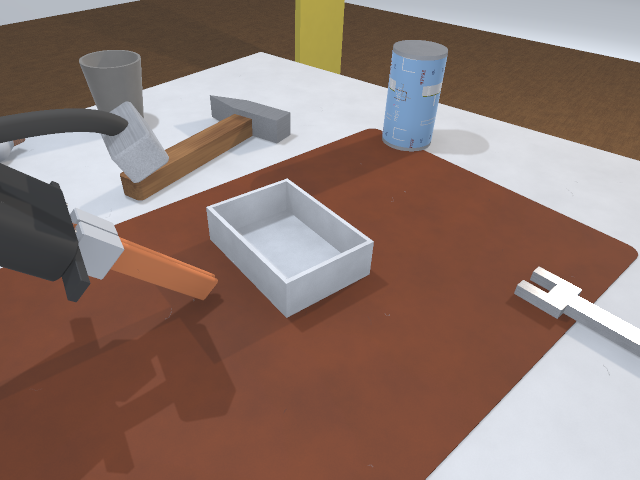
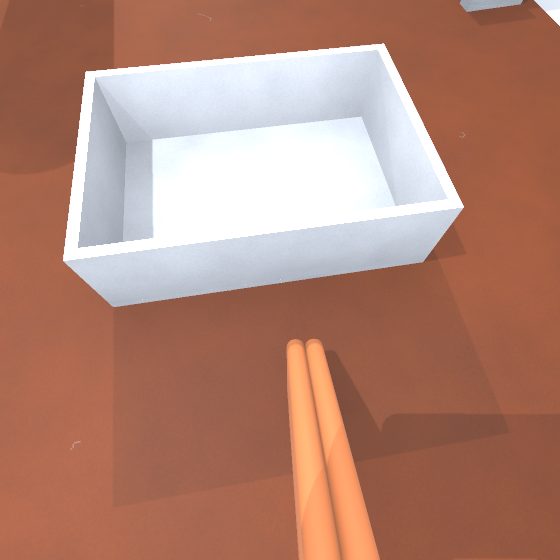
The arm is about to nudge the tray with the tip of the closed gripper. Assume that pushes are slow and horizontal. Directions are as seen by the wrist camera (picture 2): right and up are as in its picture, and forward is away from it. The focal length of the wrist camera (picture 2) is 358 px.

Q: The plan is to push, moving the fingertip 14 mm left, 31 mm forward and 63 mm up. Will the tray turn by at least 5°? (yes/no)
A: no
